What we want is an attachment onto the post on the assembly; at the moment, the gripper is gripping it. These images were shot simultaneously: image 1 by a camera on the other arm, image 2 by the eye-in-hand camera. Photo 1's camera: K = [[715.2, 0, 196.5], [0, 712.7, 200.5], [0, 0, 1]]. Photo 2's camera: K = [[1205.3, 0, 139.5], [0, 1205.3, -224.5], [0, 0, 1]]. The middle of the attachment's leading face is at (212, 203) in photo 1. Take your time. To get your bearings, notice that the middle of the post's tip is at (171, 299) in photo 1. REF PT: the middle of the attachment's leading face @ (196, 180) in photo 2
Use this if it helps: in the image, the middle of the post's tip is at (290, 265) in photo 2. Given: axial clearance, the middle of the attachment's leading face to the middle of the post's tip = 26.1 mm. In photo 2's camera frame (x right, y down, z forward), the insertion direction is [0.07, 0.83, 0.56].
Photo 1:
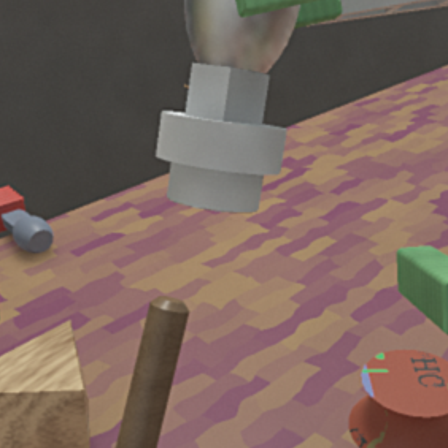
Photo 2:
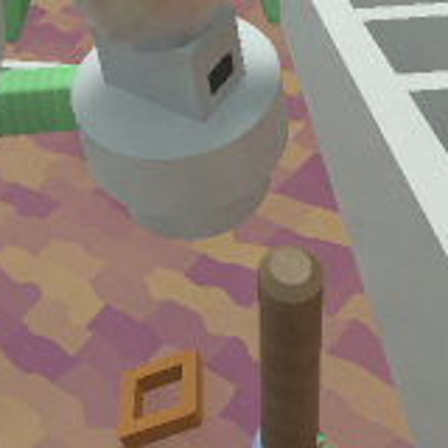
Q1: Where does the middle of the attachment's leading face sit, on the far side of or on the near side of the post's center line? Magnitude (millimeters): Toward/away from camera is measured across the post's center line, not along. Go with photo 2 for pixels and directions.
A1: Near side, 3.9 mm

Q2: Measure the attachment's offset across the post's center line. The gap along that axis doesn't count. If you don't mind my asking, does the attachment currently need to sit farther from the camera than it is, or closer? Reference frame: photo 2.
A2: farther

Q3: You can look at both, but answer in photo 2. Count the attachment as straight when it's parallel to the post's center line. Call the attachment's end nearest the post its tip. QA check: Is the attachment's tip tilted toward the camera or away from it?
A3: The tip is tilted 5.4° toward the camera.

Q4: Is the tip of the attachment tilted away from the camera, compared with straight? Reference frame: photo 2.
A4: No
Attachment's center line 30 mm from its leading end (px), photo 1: (231, 71)
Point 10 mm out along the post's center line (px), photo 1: (180, 260)
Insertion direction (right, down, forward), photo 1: [-0.23, 0.97, 0.03]
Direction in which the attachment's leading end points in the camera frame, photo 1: [-0.14, 0.98, 0.15]
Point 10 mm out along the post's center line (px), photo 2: (290, 226)
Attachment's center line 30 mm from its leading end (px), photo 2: (161, 16)
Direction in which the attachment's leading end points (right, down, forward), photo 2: [0.17, 0.87, 0.47]
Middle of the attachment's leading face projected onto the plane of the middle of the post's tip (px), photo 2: (203, 288)
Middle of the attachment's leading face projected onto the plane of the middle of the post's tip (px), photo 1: (185, 313)

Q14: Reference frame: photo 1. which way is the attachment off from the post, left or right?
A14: right

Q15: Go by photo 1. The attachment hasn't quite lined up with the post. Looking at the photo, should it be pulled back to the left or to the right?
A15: It should be pulled back to the left.
